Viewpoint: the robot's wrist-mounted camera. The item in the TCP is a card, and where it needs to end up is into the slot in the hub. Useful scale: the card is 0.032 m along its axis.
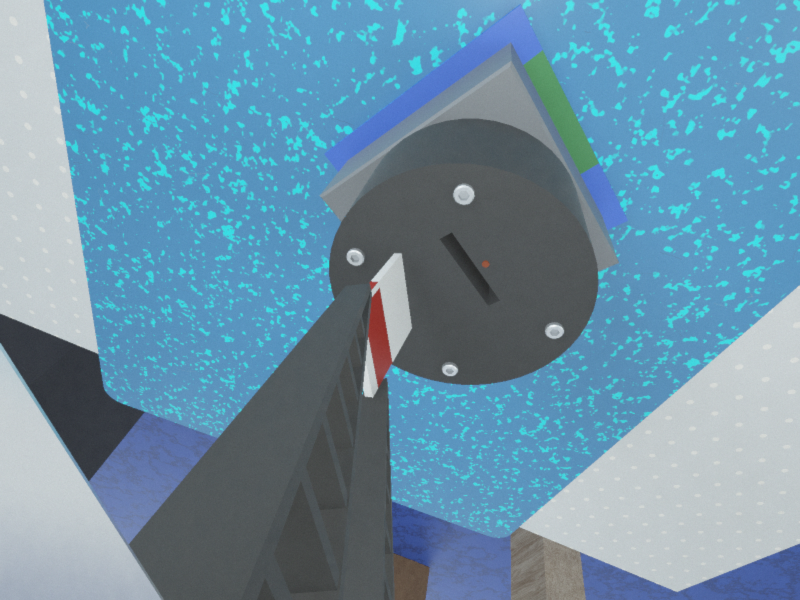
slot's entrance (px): (470, 270)
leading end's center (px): (403, 291)
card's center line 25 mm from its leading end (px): (371, 339)
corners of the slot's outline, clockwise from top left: (439, 239), (451, 232), (500, 300), (488, 305)
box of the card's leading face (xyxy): [394, 253, 412, 327]
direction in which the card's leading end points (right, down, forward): [0.31, -0.47, 0.83]
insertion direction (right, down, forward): [0.18, -0.59, 0.79]
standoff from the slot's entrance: 5.0 mm
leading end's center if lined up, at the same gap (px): (469, 280)
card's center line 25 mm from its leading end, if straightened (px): (384, 351)
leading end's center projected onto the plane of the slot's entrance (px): (406, 281)
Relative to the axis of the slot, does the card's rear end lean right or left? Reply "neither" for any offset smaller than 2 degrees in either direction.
left
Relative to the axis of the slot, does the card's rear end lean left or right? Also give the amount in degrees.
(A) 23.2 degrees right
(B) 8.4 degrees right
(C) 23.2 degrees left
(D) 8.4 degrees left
D
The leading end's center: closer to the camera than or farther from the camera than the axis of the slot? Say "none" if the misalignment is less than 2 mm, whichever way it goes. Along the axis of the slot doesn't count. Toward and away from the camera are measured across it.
farther
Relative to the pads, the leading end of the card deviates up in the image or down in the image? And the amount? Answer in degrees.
0.0 degrees
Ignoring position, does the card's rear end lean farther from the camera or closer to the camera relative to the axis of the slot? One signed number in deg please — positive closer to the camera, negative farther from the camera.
+5.8
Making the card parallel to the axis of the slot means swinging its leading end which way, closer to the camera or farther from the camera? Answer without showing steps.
closer
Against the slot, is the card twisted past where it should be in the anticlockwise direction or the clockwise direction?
clockwise
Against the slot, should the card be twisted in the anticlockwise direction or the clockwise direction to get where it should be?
anticlockwise
